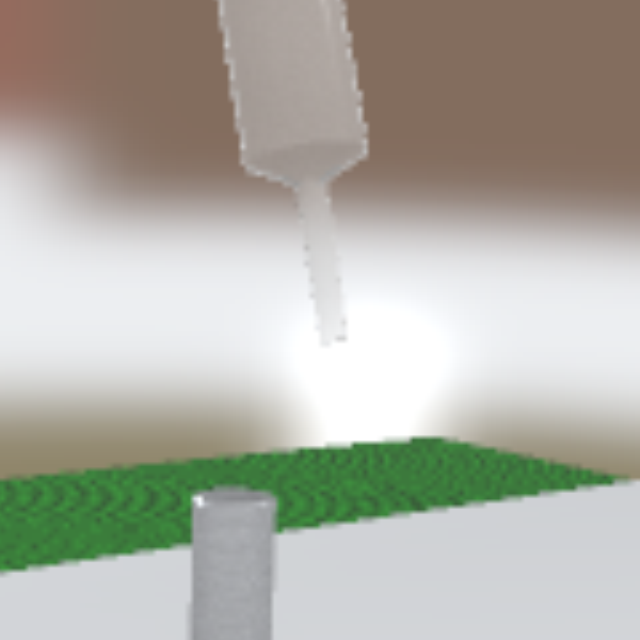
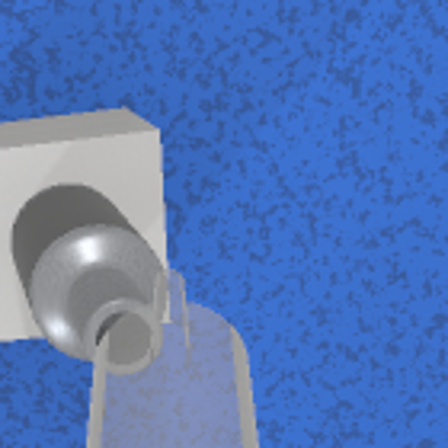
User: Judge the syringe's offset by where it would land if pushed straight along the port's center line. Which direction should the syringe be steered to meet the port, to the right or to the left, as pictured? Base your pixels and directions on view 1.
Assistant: It should be steered to the left.

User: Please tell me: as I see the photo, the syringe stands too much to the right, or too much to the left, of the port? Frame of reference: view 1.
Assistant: Too much to the right

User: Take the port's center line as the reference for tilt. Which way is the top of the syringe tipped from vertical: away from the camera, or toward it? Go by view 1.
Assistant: away

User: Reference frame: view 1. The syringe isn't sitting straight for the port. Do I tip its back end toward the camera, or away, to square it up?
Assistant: Toward

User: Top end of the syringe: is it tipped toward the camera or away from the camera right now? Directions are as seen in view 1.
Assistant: away

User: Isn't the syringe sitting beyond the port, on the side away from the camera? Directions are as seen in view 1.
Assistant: No

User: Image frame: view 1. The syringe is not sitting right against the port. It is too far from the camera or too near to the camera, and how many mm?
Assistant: Too near to the camera, by 3.0 mm.

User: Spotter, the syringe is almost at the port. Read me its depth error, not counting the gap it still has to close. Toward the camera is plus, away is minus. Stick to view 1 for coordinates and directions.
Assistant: +3.0 mm

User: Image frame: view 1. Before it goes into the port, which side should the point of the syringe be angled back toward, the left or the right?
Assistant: It should be angled back toward the left.

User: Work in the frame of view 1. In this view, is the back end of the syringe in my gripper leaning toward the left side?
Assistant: Yes
